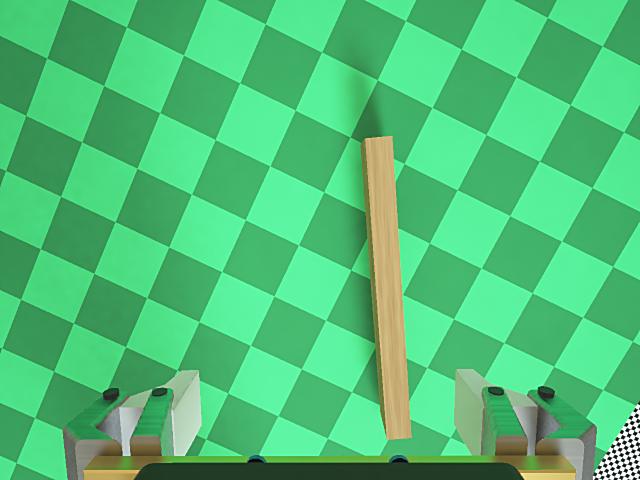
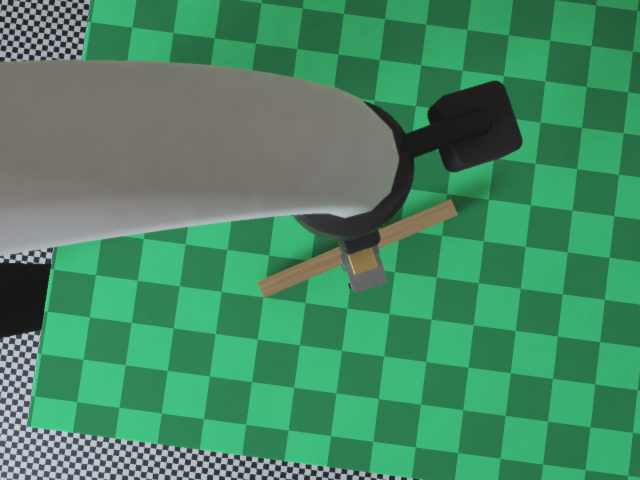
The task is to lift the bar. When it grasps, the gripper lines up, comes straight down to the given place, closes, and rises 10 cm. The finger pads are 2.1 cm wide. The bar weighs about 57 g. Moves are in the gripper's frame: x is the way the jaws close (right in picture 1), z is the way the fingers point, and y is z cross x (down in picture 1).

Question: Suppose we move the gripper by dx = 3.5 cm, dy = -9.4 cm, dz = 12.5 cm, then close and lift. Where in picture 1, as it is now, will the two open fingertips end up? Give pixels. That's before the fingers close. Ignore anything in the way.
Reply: (307, 159) and (449, 157)

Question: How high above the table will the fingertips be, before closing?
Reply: 1.0 cm

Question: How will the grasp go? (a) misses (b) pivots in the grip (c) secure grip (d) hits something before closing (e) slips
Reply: c

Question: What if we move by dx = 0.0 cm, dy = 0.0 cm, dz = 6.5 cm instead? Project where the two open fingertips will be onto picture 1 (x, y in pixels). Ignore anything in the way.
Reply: (239, 333) and (414, 332)

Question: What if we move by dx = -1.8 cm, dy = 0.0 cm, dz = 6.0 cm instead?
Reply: (203, 336) and (381, 335)

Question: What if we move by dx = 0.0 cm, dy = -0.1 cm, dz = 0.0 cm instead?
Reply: (200, 396) and (454, 395)
